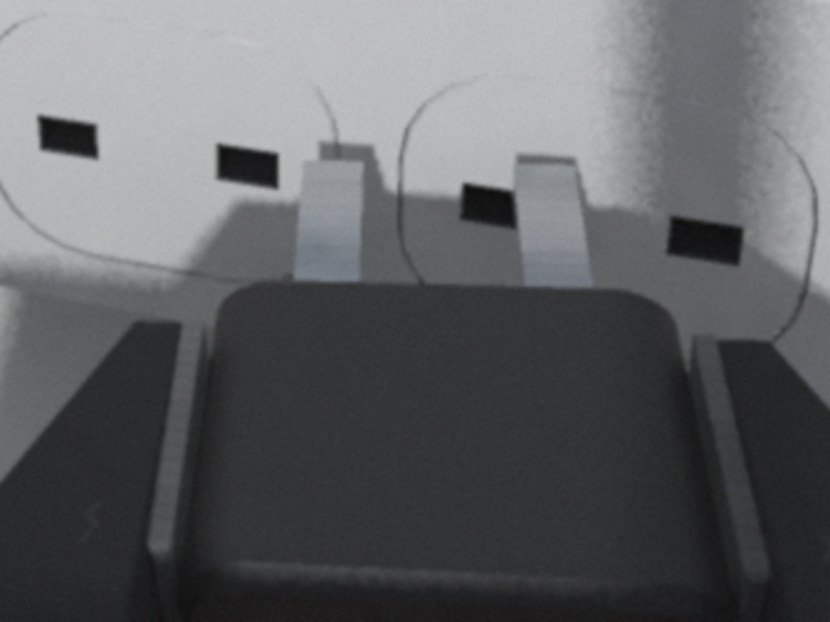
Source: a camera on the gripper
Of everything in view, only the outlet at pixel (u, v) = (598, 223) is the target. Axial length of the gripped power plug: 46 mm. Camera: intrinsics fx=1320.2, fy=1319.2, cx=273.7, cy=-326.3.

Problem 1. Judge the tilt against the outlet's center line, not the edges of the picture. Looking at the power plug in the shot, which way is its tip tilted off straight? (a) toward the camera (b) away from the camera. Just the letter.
a

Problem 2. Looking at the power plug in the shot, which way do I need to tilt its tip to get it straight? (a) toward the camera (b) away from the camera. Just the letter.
b

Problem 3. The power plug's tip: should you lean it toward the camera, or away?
away

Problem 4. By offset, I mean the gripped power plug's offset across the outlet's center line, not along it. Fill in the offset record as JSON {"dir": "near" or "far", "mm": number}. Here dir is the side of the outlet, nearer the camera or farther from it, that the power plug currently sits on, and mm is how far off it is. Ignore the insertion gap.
{"dir": "near", "mm": 6.3}

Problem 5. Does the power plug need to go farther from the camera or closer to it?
Farther from the camera, by 6.3 mm.

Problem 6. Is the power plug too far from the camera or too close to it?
Too close to the camera, by 6.3 mm.

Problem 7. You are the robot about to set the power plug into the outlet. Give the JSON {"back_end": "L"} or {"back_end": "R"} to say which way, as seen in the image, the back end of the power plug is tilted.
{"back_end": "R"}

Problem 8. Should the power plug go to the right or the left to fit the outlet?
It should go to the right.

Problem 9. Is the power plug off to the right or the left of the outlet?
It's off to the left.

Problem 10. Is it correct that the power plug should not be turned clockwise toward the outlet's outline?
No
